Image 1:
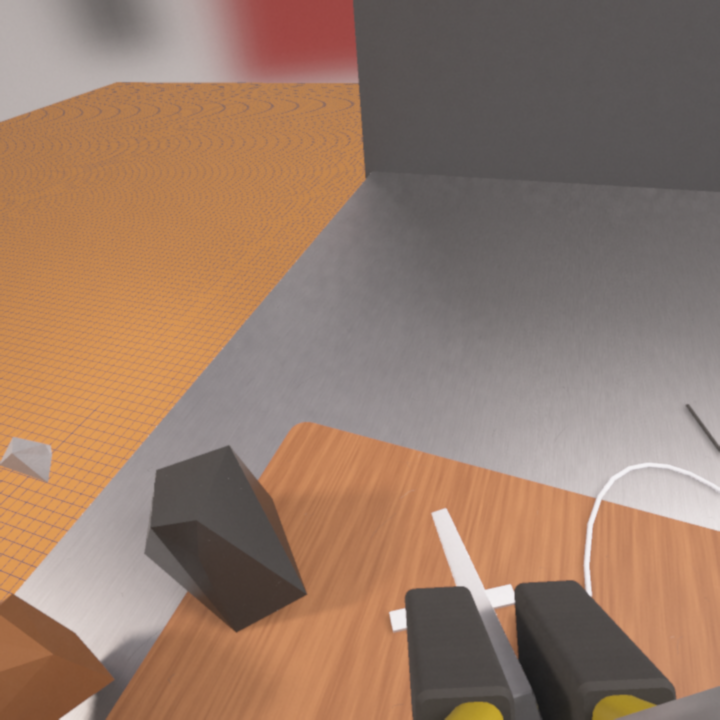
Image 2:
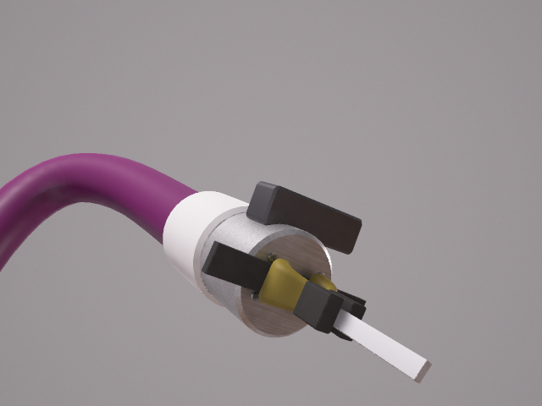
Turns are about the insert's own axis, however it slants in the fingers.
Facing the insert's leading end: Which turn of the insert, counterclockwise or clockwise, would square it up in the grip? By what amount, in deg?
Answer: counterclockwise, 15 degrees
